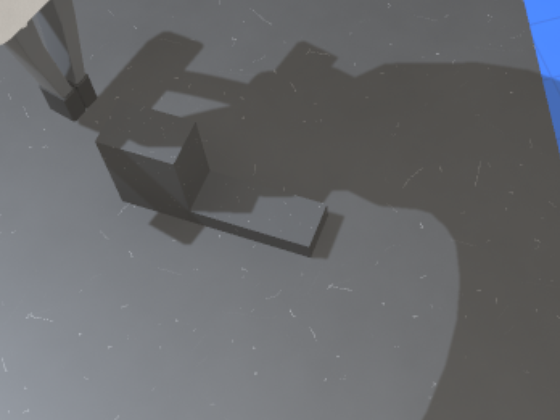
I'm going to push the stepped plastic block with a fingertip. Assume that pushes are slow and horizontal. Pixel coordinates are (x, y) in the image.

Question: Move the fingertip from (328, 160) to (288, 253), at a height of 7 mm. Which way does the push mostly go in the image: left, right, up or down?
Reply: down

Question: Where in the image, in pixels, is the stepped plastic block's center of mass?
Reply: (183, 175)

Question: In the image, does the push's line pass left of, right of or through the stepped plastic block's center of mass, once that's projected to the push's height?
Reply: Right of it

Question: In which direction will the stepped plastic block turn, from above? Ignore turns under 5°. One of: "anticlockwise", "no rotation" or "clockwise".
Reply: clockwise
